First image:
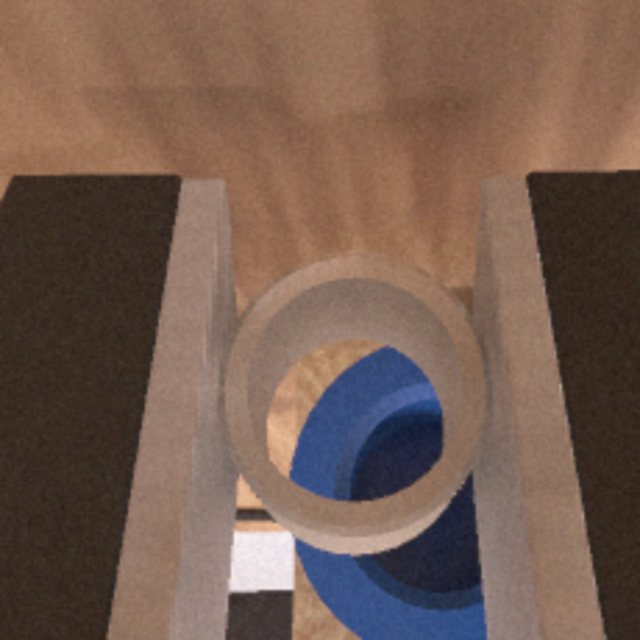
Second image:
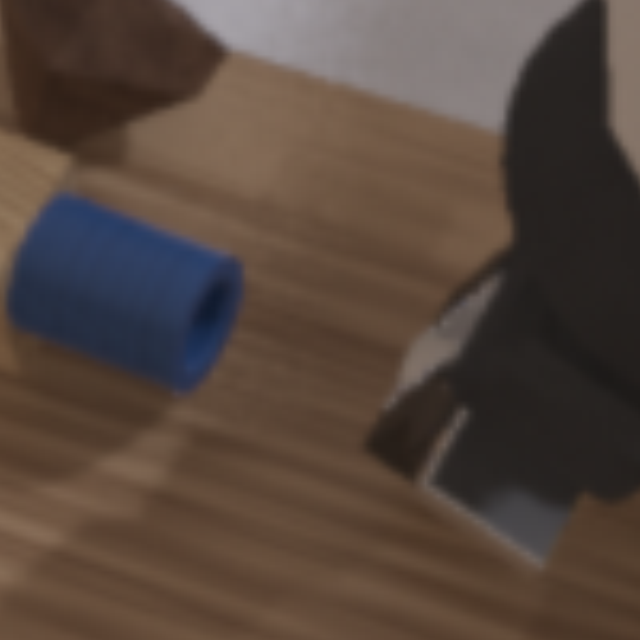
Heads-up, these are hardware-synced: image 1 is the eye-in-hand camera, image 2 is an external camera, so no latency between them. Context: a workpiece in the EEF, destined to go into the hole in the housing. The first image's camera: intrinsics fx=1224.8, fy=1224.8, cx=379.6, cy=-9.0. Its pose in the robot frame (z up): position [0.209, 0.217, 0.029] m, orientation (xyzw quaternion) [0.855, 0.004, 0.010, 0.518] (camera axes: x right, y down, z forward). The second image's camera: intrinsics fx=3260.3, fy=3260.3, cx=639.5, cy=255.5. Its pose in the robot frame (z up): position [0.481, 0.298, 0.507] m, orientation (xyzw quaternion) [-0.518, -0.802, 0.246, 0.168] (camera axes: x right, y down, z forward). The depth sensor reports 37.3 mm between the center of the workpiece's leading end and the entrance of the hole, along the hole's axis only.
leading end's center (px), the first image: [355, 429]
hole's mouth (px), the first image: [440, 491]
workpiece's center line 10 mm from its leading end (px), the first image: [355, 401]
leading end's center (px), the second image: [414, 366]
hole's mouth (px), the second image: [208, 325]
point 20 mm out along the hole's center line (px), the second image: [308, 364]
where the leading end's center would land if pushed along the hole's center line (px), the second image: [228, 294]
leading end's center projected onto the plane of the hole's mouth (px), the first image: [355, 493]

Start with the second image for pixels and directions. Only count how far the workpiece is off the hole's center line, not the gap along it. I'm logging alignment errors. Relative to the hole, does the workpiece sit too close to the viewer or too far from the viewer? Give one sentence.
It sits too far from the viewer.

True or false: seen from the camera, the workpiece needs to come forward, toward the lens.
True
